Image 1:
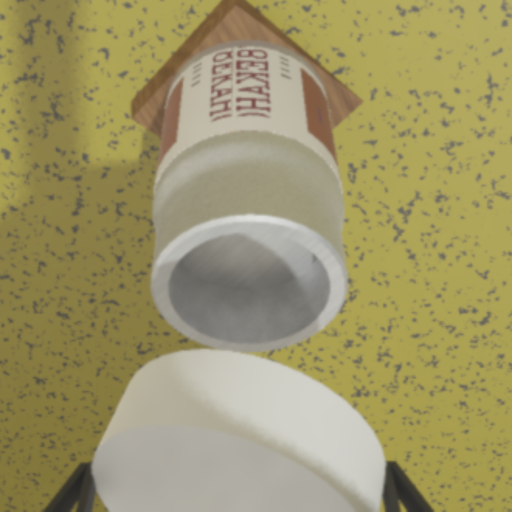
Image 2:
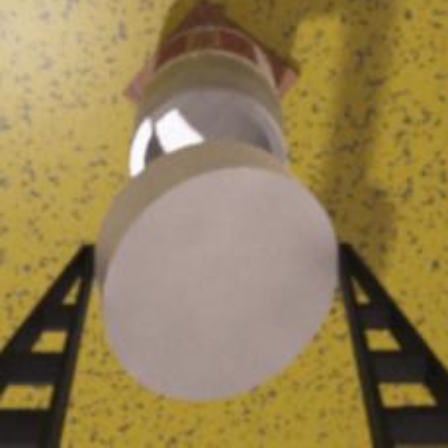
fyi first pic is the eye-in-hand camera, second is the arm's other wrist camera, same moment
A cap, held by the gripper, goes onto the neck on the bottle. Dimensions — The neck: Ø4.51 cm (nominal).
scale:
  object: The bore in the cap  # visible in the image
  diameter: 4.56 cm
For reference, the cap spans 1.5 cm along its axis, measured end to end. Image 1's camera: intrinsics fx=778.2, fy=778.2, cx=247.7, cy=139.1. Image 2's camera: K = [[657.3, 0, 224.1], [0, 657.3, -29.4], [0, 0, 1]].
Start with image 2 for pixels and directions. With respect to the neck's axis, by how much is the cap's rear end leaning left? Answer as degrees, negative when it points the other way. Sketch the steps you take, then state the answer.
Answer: Leading end at [206, 246]
10 mm back along its center line: [219, 271]
If it were straight, that would be at [205, 272]
The difference has a component of 13.6 px right
At about 4.77 px/mm, that's 13.6 / 4.77 = 2.9 mm
Its rear end leans asin(2.9 / 10) = 17° that way, so its leading end points left
=> -17

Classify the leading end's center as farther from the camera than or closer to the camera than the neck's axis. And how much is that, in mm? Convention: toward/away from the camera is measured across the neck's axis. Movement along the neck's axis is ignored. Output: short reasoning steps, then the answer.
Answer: Image 2: leading end at [206, 246], neck at [208, 164]
Image 1: leading end at [251, 439], neck at [249, 291]
Let g be the gap along the axis, d the offset away from image 2's camera, and s the offset to the right in image 2
s ≈ 0.2 mm
In image 2 it looks 17.6 mm out along the axis: 0.41 g + 0.91 d = 17.6
In image 1 it looks 27.1 mm out along the axis: 0.74 g - 0.67 d - 0.03 s = 27.1
Solving: g = 38.5 mm, d = 2.0 mm
=> 2.0 mm farther

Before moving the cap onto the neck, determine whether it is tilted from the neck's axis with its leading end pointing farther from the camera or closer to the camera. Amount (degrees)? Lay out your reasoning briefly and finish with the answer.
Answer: Leading end at [206, 246]
10 mm back along its center line: [219, 271]
If it were straight, that would be at [205, 272]
The difference has a component of 0.4 px closer to the camera
At about 4.44 px/mm, that's 0.4 / 4.44 = 0.1 mm
Its rear end leans asin(0.1 / 10) = 1° that way, so its leading end points farther from the camera
=> 1° farther
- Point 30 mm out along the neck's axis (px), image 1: [251, 406]
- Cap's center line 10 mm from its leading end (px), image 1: [235, 488]
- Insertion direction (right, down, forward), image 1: [-0.01, -0.60, 0.80]
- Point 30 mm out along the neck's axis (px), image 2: [206, 218]
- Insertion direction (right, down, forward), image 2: [-0.01, -0.13, 0.99]
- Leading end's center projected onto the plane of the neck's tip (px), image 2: [208, 171]
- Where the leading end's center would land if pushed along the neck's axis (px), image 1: [249, 285]

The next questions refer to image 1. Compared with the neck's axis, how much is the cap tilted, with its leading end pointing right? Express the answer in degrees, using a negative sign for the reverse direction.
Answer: +17

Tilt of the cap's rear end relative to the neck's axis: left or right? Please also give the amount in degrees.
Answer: 17° left
